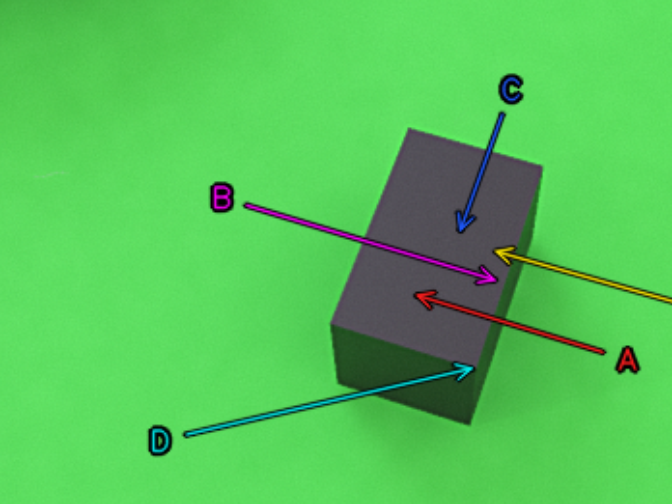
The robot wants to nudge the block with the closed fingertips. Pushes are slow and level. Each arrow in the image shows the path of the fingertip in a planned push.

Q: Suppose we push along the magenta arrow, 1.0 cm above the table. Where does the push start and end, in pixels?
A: From [246, 205] to [494, 279]

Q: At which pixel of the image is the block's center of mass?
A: [439, 276]

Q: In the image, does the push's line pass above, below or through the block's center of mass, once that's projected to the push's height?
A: Above it

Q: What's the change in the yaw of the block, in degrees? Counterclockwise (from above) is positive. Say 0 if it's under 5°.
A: -42
